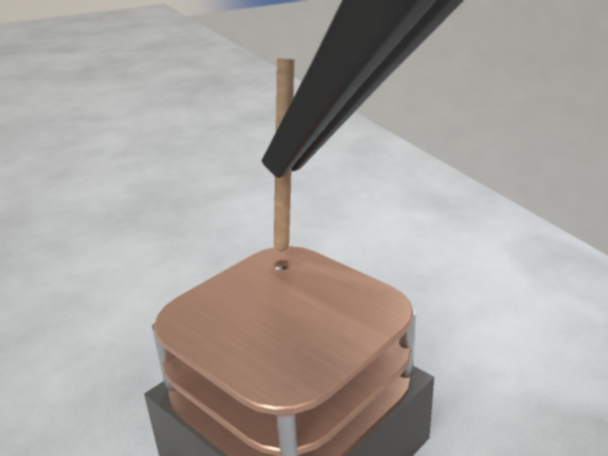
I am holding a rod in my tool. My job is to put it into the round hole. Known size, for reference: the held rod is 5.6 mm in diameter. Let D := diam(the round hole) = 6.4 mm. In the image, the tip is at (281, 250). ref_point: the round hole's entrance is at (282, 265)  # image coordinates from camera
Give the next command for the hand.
Swing the rod's upper end 5° to the left and 10° toward the viewer, pivoting on its tip. Shift the rod 2.3 mm toward the viewer. Then slide it straight in.
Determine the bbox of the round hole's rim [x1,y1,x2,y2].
[273, 260, 291, 270]
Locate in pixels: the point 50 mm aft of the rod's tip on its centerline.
(284, 105)
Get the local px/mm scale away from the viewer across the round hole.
1.6
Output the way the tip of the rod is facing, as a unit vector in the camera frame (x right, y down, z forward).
[-0.04, 0.94, 0.35]
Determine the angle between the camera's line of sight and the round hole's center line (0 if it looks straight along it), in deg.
57°
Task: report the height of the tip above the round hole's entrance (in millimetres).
4.3 mm
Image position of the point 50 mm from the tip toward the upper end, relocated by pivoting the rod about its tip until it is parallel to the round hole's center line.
(270, 112)
